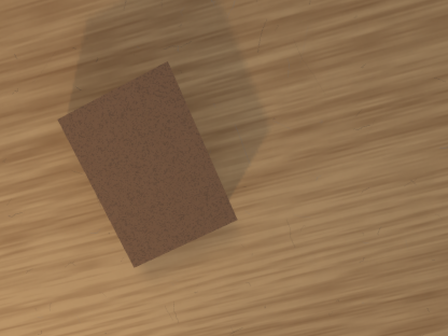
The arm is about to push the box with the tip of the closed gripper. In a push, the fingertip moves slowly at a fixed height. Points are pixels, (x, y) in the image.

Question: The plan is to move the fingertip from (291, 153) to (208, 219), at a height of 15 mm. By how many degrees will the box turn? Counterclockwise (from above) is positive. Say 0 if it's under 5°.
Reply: -26
